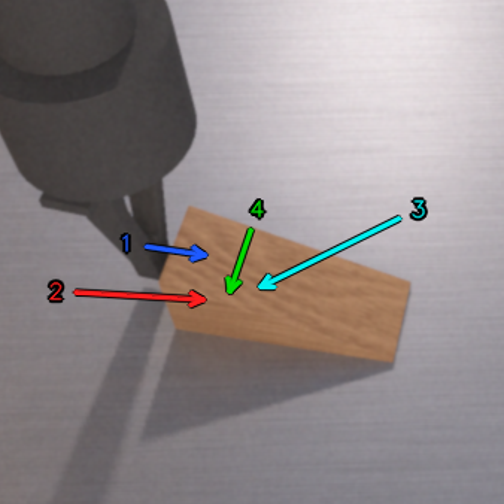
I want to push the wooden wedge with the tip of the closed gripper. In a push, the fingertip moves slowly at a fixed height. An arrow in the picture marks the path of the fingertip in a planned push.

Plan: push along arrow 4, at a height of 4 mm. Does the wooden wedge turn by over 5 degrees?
Yes
